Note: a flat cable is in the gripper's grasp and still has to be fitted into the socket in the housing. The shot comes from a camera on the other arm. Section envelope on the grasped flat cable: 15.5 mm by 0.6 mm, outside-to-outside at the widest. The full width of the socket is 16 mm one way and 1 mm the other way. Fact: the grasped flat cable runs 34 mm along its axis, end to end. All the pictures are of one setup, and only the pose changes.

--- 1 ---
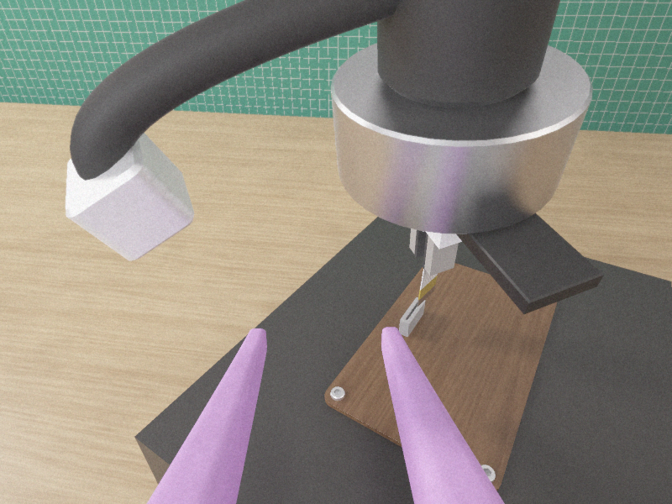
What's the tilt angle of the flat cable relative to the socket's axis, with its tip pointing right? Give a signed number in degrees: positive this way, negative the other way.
-1.1
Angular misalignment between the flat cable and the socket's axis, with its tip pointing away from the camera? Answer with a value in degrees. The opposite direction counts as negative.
-0.6
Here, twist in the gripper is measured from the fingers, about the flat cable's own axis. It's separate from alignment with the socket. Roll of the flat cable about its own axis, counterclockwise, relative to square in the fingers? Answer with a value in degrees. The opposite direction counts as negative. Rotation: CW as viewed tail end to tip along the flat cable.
29.0
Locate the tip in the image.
[425, 298]

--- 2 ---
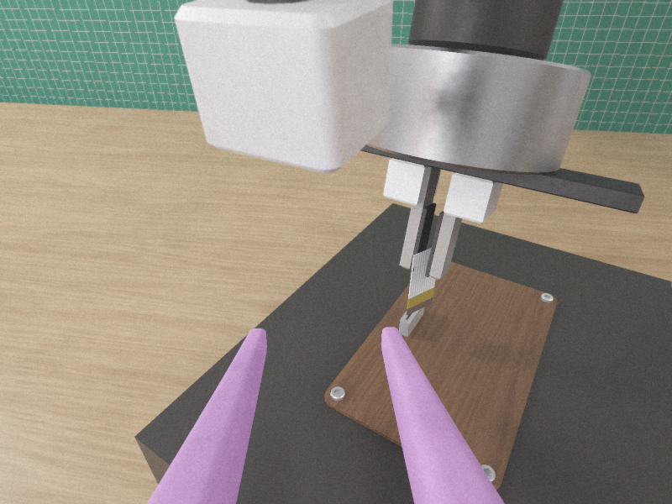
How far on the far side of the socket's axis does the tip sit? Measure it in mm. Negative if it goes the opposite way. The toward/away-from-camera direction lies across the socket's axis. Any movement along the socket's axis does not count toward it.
-8.6
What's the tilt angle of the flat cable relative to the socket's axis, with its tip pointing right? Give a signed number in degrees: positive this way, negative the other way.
0.5
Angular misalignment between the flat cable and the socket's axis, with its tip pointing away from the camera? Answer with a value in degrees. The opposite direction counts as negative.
-0.1
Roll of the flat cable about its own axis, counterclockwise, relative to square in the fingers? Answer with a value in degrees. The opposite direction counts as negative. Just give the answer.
-25.0
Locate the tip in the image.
[419, 309]

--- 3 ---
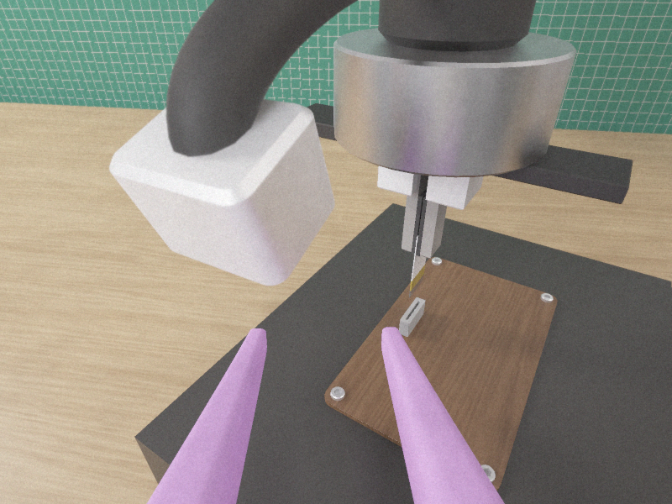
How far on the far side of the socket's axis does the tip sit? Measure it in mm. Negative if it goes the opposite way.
0.0
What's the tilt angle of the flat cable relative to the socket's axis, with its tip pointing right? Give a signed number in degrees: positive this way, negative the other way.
0.0
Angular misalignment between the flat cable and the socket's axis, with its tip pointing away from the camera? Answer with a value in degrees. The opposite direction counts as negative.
0.0
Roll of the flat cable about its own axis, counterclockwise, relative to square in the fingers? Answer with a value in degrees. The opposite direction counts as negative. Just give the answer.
0.0
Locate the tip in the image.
[416, 288]

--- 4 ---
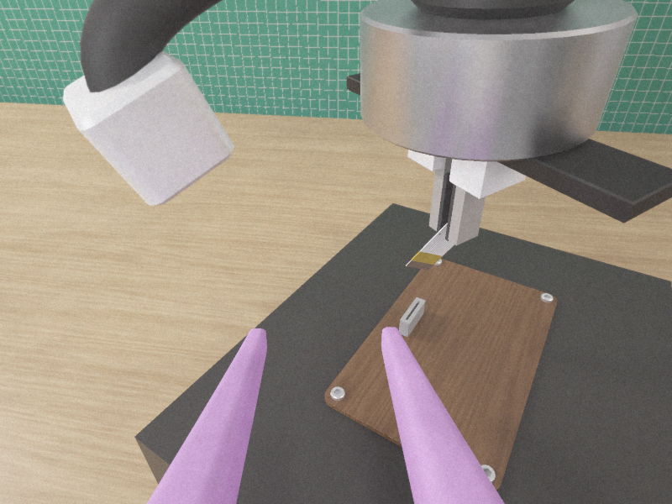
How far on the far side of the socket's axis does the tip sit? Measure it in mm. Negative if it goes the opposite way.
-2.4
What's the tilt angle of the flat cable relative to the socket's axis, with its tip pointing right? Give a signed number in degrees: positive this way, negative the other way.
-32.4
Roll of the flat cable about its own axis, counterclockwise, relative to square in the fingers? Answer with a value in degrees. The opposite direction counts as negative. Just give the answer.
-2.8
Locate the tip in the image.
[417, 267]
